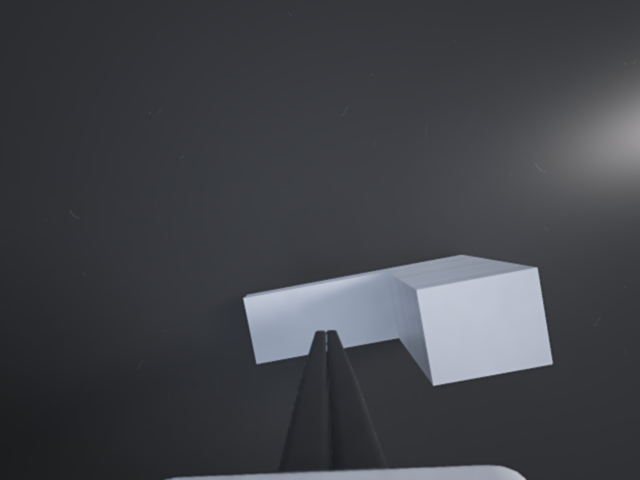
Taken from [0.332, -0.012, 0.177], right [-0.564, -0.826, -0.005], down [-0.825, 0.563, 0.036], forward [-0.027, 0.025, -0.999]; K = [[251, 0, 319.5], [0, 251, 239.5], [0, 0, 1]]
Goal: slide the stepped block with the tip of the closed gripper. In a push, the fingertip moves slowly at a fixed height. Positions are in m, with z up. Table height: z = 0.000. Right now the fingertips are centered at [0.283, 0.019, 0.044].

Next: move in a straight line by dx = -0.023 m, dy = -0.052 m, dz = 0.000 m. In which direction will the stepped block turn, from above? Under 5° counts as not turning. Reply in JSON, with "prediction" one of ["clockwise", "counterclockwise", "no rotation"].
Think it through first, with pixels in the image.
The push goes from [326, 338] to [431, 320].
In the image, it goes mostly right.
The center of mass is at [418, 309]. Projected to the push's height, it's at [432, 319].
The push's line passes through the center of mass.
Pushing right, through the center of mass, slides it with almost no turn.
Answer: {"prediction": "no rotation"}
